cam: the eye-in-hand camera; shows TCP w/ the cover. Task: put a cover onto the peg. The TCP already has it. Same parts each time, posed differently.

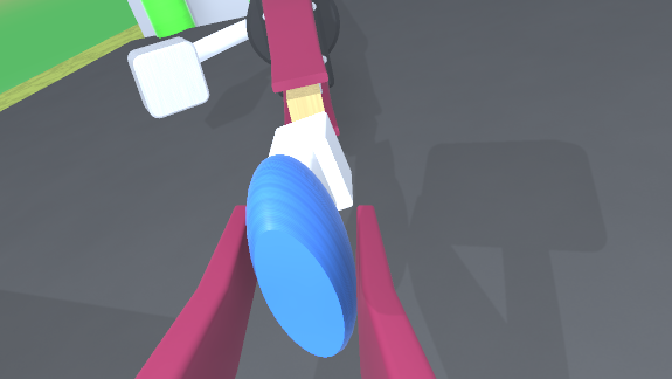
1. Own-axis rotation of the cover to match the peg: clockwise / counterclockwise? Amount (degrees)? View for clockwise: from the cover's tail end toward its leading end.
clockwise, 10°
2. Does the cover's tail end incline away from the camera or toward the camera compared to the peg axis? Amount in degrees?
toward, 2°
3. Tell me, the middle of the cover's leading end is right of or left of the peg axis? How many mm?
0.0 mm
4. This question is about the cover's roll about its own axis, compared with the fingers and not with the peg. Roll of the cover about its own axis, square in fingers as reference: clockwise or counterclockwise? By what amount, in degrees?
counterclockwise, 21°
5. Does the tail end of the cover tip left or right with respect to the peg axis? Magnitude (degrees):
left, 6°
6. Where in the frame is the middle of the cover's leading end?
(314,152)
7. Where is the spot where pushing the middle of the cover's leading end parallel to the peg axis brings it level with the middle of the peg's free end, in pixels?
(309,119)
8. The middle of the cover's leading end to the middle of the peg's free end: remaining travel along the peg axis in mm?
28.9 mm

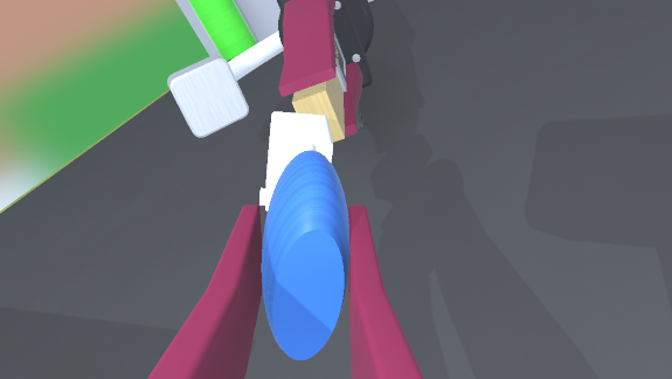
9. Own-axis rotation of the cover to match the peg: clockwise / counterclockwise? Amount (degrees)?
counterclockwise, 28°
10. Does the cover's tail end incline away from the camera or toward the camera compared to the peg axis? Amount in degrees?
away, 1°
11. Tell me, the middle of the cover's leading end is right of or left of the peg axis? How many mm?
left, 6.7 mm
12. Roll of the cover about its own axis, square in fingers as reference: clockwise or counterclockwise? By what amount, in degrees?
clockwise, 7°
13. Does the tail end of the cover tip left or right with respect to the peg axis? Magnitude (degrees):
right, 6°
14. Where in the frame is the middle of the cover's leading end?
(296,147)
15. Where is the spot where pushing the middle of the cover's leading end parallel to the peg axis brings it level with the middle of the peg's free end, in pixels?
(299,125)
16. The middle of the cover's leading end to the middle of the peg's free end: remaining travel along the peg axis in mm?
20.4 mm

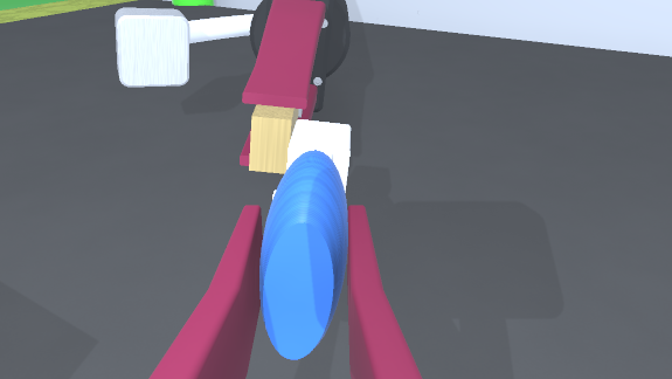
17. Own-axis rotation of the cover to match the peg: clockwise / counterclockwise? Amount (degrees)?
0°
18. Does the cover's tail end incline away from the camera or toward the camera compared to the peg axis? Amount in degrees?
toward, 1°
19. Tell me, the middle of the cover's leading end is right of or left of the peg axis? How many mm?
right, 17.5 mm
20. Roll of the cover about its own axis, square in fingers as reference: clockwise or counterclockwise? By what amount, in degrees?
clockwise, 6°
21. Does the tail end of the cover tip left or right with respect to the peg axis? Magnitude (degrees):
left, 2°
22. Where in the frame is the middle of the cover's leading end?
(320,156)
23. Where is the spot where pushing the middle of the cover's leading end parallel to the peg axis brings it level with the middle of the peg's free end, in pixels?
(320,155)
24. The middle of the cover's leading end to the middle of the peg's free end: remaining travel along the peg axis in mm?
0.8 mm

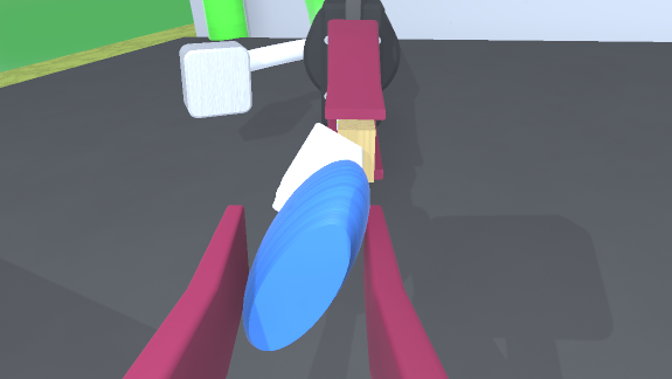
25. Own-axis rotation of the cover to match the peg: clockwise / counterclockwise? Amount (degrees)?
counterclockwise, 30°
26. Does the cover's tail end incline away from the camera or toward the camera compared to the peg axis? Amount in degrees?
toward, 3°
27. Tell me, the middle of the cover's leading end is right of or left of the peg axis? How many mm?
left, 11.9 mm
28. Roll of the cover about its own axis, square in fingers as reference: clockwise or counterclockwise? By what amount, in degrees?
clockwise, 31°
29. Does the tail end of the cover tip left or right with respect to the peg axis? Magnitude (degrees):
left, 1°
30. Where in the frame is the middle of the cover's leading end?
(322,164)
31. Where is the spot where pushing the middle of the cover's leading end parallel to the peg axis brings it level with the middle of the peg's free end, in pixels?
(323,154)
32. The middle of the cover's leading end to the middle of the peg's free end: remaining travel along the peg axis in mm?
9.3 mm

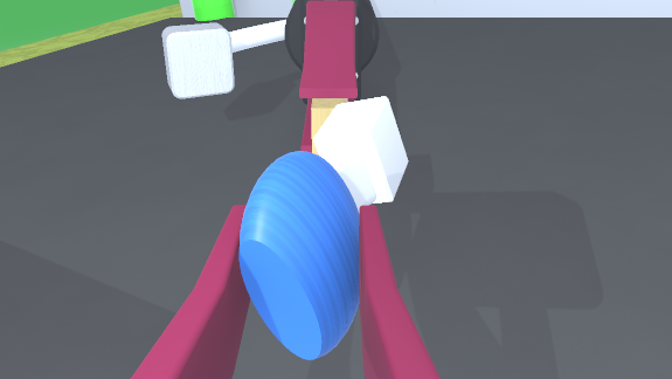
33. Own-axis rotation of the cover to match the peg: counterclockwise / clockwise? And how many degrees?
clockwise, 18°
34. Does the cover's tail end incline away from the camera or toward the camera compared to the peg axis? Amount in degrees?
away, 8°
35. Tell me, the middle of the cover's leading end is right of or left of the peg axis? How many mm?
right, 15.2 mm
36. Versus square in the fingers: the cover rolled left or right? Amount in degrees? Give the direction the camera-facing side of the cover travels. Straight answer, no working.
left, 20°
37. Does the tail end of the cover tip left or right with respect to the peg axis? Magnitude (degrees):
left, 19°
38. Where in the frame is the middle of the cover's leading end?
(372,134)
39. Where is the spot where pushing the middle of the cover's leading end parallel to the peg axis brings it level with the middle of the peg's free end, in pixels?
(368,108)
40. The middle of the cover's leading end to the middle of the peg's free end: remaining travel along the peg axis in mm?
24.9 mm

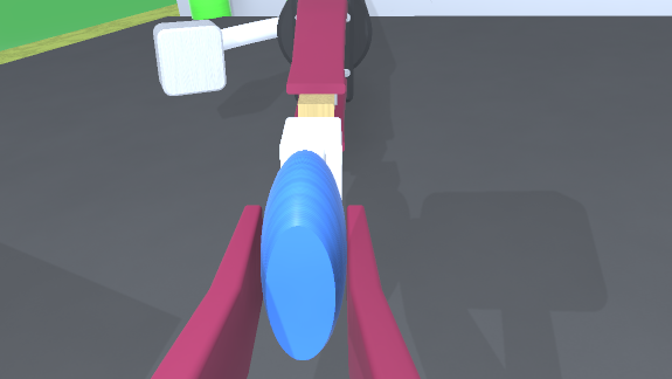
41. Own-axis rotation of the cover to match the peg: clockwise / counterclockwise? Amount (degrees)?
0°
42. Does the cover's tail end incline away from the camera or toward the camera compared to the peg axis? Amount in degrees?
0°
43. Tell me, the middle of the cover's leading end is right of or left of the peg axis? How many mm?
0.0 mm
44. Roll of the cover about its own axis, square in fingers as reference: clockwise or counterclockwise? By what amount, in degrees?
0°
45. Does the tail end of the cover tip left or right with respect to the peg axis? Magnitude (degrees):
0°
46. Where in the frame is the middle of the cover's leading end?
(314,152)
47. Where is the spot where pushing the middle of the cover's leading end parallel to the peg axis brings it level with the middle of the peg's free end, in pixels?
(316,129)
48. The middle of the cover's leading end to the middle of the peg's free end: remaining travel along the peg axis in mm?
20.4 mm

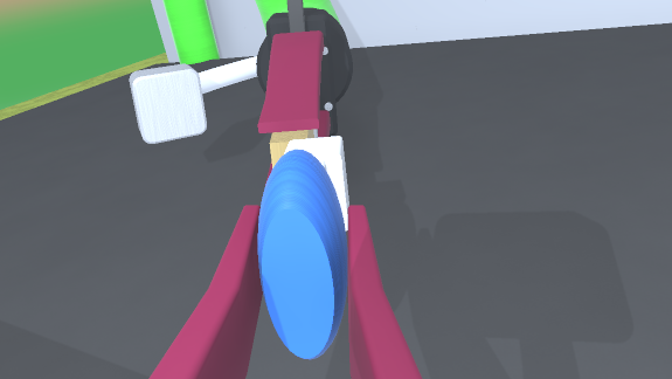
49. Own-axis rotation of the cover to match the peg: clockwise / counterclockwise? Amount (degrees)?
clockwise, 2°
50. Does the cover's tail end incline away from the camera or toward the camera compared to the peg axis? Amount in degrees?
toward, 4°
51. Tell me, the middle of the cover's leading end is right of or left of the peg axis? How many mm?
right, 10.0 mm
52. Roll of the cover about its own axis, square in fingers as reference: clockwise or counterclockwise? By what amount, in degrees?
counterclockwise, 6°
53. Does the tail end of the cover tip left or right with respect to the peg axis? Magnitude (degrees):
left, 4°
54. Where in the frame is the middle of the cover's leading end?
(319,173)
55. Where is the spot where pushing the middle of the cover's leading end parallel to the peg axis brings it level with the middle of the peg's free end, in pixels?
(319,164)
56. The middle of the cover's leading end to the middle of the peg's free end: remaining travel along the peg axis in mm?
7.9 mm

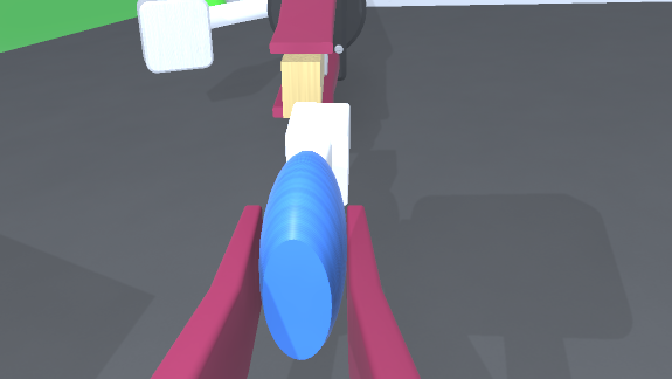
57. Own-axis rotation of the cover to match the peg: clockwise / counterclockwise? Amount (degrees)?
0°
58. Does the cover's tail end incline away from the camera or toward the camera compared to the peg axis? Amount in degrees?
away, 7°
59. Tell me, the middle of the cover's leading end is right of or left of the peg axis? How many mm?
right, 9.1 mm
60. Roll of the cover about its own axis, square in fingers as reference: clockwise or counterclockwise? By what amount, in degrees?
0°
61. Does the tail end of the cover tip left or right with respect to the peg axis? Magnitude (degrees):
left, 2°
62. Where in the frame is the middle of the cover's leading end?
(322,136)
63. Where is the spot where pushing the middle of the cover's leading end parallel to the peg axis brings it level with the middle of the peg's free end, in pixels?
(323,124)
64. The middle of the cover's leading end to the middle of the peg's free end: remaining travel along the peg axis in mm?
11.6 mm
